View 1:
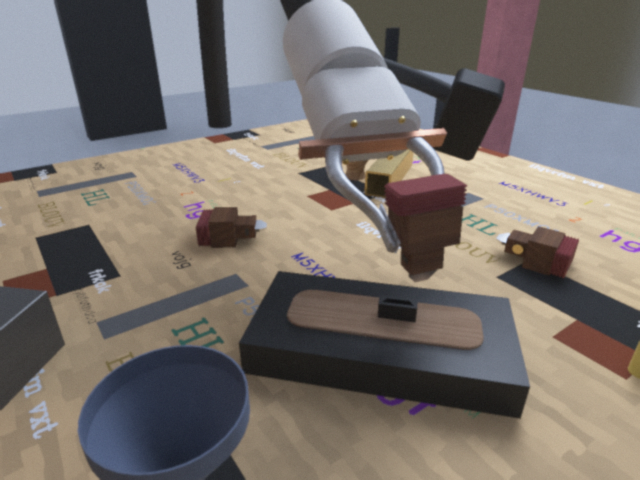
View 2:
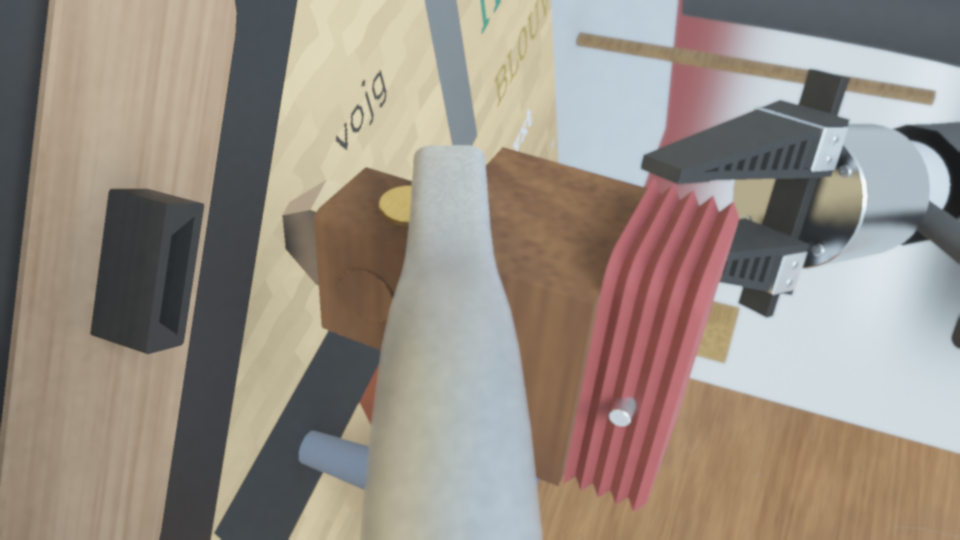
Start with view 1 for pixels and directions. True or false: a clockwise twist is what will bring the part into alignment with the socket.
True
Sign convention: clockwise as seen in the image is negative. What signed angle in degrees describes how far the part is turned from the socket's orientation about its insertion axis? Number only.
29
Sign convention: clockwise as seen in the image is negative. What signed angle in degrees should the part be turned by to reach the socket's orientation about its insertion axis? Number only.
-29
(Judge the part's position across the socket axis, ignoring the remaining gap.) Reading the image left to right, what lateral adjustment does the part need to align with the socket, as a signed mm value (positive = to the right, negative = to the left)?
-12.1 mm
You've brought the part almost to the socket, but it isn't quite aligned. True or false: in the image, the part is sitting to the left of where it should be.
False
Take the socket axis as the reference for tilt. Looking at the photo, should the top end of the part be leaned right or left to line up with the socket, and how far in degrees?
Right, 4°
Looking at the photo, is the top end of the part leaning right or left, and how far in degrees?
Left, 4°
